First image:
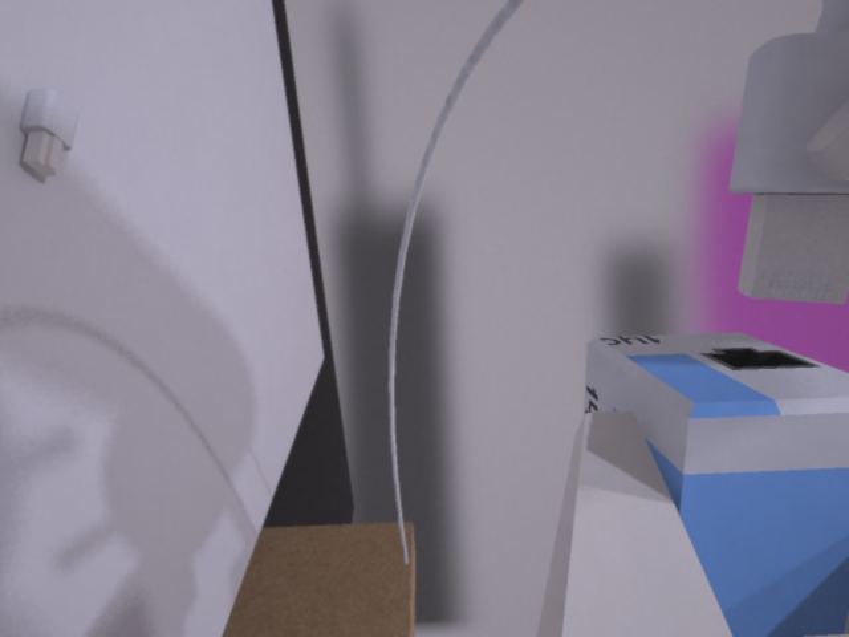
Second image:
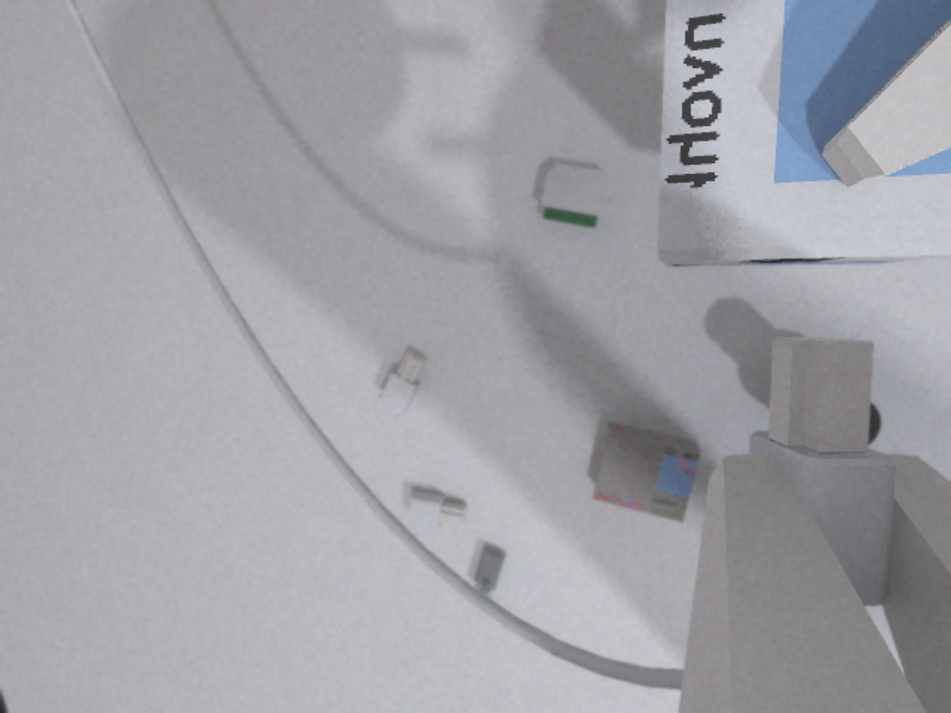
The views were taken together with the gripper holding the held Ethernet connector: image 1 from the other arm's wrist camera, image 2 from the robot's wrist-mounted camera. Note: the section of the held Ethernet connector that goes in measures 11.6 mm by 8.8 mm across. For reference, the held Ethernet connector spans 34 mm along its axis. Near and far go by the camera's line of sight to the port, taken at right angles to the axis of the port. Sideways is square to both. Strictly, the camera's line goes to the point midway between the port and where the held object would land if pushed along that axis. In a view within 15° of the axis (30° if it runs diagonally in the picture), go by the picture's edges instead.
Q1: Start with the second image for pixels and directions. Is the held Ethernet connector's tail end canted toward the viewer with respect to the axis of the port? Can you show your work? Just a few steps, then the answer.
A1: If it were straight, the held Ethernet connector would be seen about 95° from end-on
It's seen about 93° from end-on
Its tail end leans 95 - 93 = 2° toward the viewer, so its tip points away from the viewer
Answer: yes
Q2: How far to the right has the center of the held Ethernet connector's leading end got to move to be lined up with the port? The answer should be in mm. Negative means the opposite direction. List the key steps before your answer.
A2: Tip at (821, 338), port at (792, 260)
Gap along the axis ≈ 11.0 mm
Pushed straight in, it lands at (827, 259)
Its miss has a component of 34.1 px to the right
Scale that way ≈ 8.32 px/mm
Offset = 34.1 / 8.32 = 4.1 mm
Answer: -4.1
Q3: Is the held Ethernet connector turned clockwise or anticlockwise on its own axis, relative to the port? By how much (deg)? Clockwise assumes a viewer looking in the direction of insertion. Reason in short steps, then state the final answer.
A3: Across its tip, its midline runs from (790, 339) to (852, 338)
Matched to the port, that would run from (786, 338) to (857, 339)
So it's rolled about 19° clockwise
Answer: 19° clockwise
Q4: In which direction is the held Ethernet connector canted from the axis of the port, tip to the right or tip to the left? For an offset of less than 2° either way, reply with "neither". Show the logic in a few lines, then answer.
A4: Tip at (821, 338)
20 mm back along its center line: (814, 477)
If it were straight, that would be at (810, 475)
The difference has a component of 3.3 px to the right
At about 8.14 px/mm, that's 3.3 / 8.14 = 0.4 mm
Its tail end leans asin(0.4 / 20) = 1° that way, so its tip points to the left
Answer: neither
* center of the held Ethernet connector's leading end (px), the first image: (787, 297)
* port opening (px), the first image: (757, 359)
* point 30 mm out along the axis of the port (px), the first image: (781, 166)
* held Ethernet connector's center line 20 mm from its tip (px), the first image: (814, 156)
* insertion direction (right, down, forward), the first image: [0.03, 0.98, 0.22]
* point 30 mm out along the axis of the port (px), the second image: (779, 465)
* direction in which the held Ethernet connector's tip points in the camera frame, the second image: [0.00, -1.00, -0.08]
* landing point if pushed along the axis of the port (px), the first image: (778, 367)
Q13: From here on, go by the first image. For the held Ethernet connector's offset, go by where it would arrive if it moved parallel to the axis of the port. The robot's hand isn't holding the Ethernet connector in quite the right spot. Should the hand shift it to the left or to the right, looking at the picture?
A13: It should shift it to the left.
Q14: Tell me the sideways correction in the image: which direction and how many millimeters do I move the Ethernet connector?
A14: Left, 2.8 mm
